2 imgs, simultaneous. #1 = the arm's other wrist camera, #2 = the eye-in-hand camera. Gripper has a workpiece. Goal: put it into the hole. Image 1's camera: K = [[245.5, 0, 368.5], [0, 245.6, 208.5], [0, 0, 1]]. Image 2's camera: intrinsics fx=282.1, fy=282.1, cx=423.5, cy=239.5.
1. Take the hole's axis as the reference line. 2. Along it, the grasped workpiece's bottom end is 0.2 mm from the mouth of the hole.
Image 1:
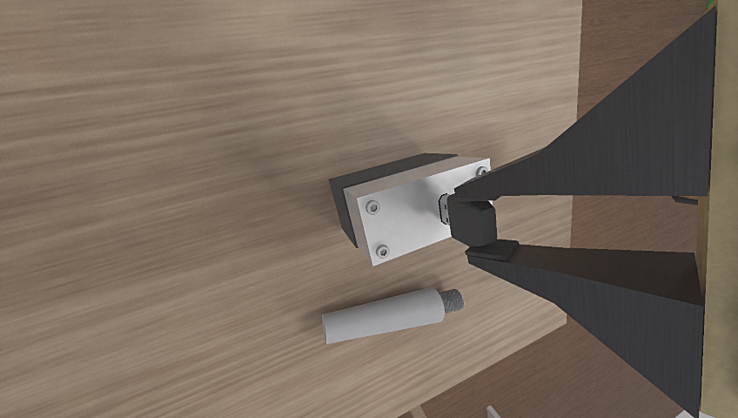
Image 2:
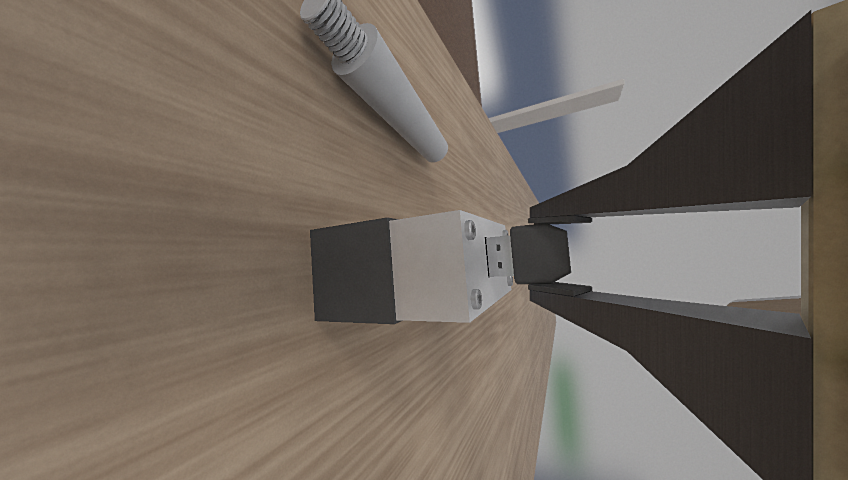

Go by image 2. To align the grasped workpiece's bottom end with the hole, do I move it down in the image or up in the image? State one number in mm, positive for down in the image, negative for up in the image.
0.0
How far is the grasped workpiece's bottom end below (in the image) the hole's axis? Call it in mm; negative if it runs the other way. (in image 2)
0.0
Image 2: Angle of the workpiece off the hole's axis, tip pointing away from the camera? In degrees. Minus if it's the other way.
0
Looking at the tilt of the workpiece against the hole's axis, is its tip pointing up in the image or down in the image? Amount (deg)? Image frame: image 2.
0 degrees
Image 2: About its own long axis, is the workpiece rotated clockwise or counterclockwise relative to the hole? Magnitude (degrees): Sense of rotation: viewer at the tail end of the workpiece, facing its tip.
0 degrees
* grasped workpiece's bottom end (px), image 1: (444, 209)
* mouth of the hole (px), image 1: (444, 209)
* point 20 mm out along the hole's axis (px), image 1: (476, 222)
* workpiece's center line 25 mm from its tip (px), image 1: (486, 225)
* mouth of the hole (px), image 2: (488, 257)
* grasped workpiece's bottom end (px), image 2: (488, 257)
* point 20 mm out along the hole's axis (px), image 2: (547, 252)
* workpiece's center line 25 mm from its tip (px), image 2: (565, 251)
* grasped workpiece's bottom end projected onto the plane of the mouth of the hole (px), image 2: (488, 257)
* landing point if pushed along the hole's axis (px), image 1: (444, 209)
